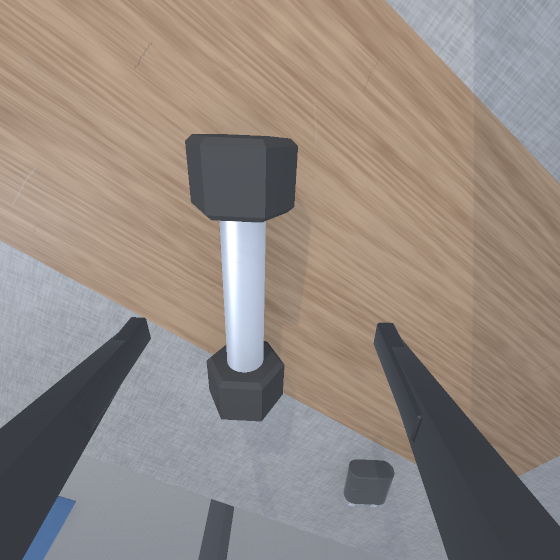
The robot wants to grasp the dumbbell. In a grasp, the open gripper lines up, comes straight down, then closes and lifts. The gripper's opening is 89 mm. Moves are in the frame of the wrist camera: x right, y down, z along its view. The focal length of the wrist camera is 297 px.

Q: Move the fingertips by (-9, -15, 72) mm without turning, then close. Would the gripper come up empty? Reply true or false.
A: false

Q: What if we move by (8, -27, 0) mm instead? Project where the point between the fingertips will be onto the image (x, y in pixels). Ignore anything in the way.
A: (281, 263)
